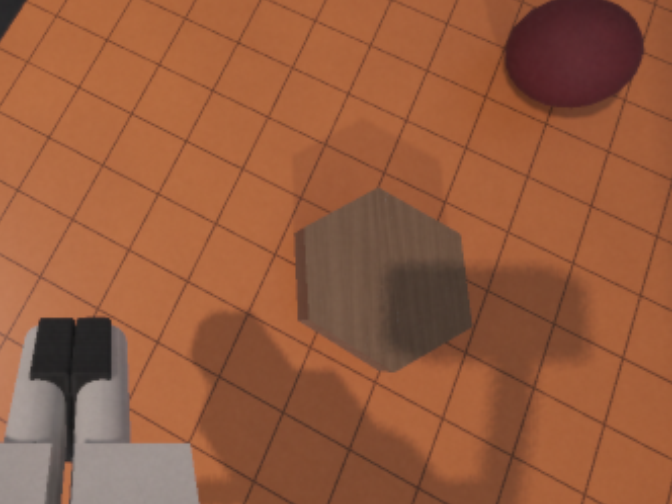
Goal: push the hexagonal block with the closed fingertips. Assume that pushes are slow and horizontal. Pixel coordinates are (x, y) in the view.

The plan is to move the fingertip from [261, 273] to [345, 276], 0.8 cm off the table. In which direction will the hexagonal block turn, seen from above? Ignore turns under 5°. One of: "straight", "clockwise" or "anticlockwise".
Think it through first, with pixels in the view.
In the view, it goes mostly right.
The center of mass is at [378, 277].
The push's line passes through the center of mass.
Pushing right, through the center of mass, slides it with almost no turn.
Answer: straight
